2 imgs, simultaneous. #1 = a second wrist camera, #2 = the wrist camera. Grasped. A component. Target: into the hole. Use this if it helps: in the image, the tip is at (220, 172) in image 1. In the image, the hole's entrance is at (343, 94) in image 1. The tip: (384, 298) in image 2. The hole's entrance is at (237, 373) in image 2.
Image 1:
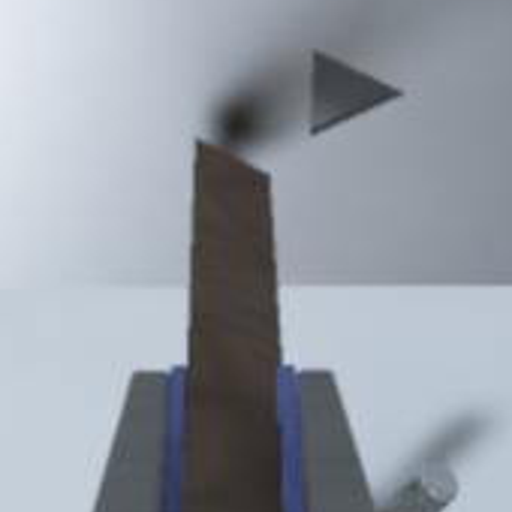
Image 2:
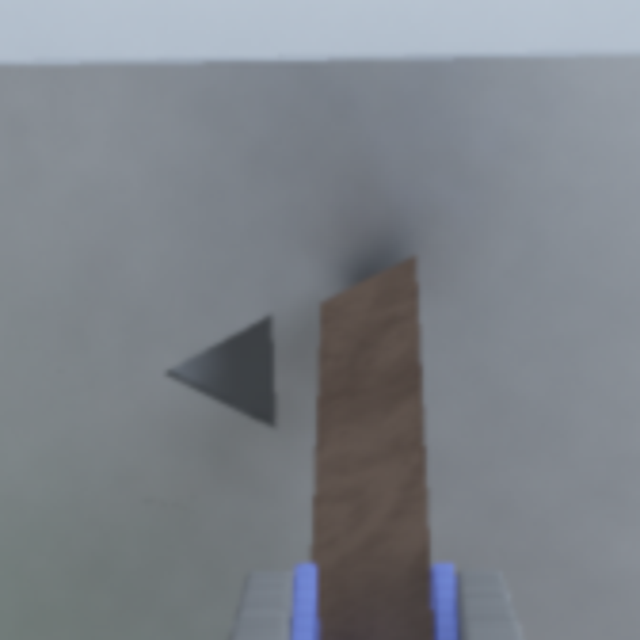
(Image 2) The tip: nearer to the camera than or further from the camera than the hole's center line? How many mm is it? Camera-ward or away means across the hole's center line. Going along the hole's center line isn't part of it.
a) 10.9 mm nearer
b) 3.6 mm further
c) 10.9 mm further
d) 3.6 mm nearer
a
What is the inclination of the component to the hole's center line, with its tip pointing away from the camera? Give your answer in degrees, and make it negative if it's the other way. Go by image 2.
-11
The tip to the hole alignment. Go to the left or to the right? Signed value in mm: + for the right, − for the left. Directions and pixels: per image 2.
-14.3
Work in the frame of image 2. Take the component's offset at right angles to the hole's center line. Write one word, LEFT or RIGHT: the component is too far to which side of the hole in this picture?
RIGHT
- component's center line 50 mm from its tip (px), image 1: (220, 432)
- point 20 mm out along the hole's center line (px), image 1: (356, 200)
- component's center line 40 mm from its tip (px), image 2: (389, 584)
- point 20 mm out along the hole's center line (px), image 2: (222, 469)
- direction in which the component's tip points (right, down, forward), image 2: [0.03, -0.58, 0.81]
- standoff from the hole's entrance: 3.2 mm
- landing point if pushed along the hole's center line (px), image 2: (384, 285)
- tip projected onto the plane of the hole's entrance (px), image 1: (220, 156)
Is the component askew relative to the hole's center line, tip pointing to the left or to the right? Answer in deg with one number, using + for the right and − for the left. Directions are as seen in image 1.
-1
